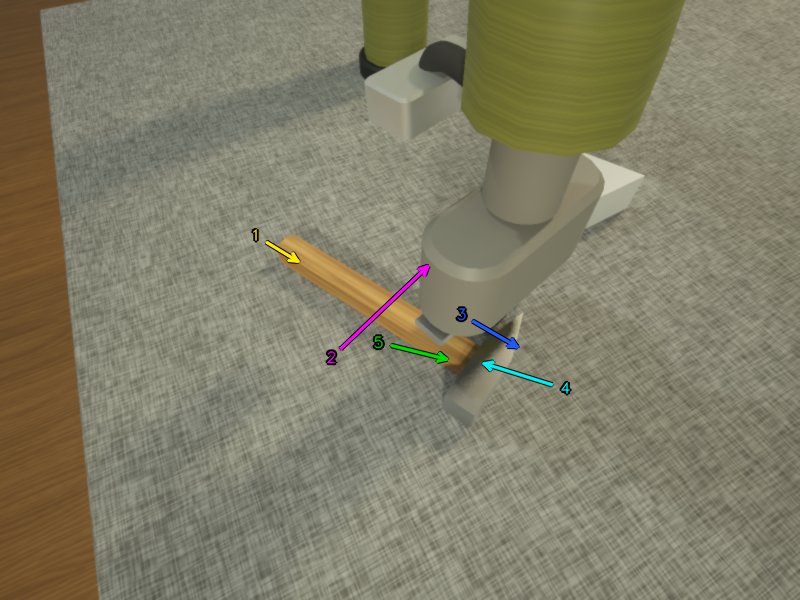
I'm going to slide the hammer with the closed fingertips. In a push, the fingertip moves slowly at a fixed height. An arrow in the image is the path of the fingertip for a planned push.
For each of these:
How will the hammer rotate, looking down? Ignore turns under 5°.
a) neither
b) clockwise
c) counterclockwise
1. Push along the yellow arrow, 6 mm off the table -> a
